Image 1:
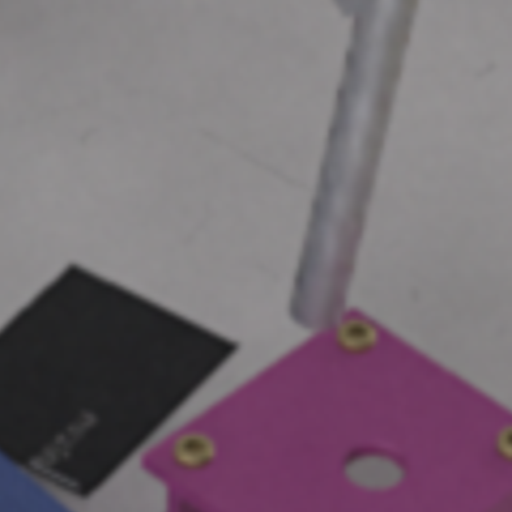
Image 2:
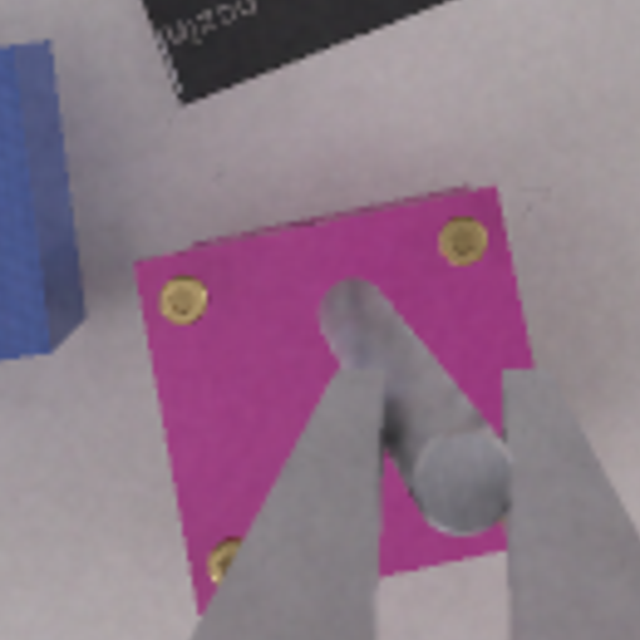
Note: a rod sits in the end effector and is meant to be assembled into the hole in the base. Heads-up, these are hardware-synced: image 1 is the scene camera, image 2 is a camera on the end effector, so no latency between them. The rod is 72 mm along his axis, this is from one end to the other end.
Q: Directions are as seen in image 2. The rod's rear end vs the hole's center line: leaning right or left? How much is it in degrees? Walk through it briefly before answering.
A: Tip at (352, 313)
50 mm back along its center line: (420, 415)
If it were straight, that would be at (322, 422)
The difference has a component of 97.9 px right
At about 11.49 px/mm, that's 97.9 / 11.49 = 8.5 mm
Its rear end leans asin(8.5 / 50) = 10° that way, so its tip points left
=> 10° right
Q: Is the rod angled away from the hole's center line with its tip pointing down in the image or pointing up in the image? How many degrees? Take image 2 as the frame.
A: 0°
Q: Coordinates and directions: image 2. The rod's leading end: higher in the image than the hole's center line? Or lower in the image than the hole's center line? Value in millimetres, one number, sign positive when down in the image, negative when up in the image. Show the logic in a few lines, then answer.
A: Tip at (352, 313), hole at (356, 431)
Gap along the axis ≈ 16.1 mm
Pushed straight in, it lands at (358, 288)
Its miss has a component of 142.5 px up in the image
Scale that way ≈ 8.28 px/mm
Offset = 142.5 / 8.28 = 17.2 mm
=> -17.2
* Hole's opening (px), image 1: (375, 465)
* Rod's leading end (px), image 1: (314, 316)
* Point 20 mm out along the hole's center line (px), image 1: (384, 366)
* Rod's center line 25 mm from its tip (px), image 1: (347, 176)
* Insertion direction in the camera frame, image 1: [-0.04, 0.67, 0.74]
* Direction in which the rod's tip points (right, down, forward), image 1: [-0.17, 0.73, 0.66]
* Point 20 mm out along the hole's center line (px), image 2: (347, 477)
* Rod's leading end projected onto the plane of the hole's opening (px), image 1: (309, 395)
